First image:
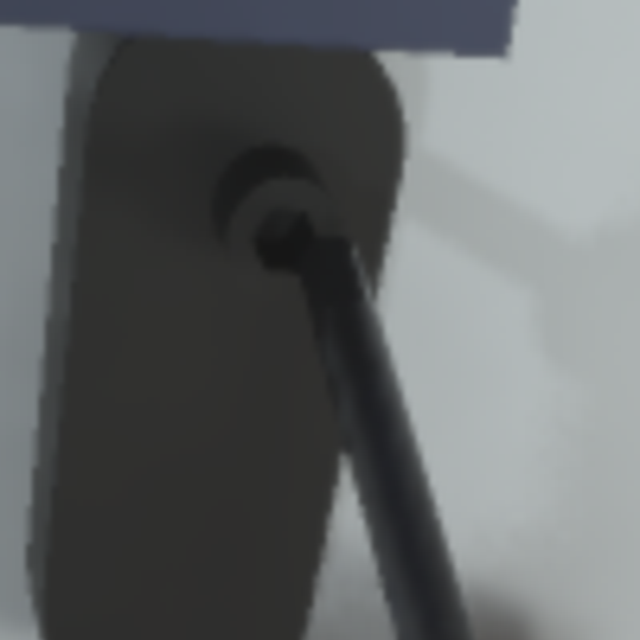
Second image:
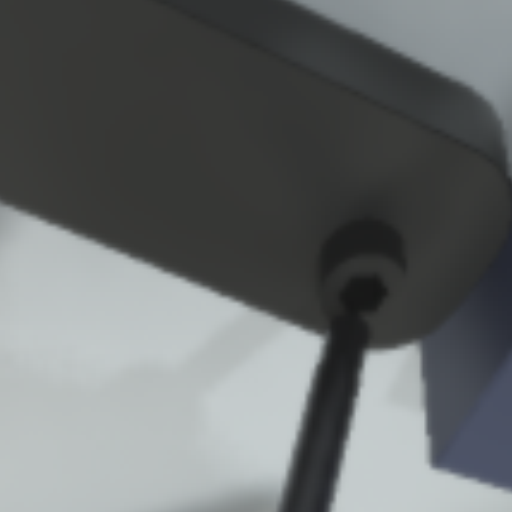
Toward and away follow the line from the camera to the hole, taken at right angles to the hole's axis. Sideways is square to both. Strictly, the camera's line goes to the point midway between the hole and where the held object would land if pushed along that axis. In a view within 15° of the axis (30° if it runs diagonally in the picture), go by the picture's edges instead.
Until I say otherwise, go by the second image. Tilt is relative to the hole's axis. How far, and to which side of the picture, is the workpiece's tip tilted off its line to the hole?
9.3° to the right
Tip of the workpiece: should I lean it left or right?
Left.
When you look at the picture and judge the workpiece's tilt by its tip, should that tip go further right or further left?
The tip should go further left.
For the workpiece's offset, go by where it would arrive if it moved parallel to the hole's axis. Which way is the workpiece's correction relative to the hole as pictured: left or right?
Right
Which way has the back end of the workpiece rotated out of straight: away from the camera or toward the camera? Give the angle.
Toward the camera, 6.4°
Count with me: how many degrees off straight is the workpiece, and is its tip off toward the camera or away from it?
6.4 degrees, away from the camera.
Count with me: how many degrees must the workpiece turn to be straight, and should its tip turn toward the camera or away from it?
6.4 degrees, toward the camera.
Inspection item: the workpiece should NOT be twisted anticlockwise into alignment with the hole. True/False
True
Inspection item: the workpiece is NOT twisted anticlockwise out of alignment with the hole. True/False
False
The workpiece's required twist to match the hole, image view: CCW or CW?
CW
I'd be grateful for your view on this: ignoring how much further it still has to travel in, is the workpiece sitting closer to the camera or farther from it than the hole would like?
farther
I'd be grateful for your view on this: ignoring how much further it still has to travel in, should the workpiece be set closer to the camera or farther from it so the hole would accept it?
closer
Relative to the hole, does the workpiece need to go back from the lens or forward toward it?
Forward toward the lens, 2.8 mm.
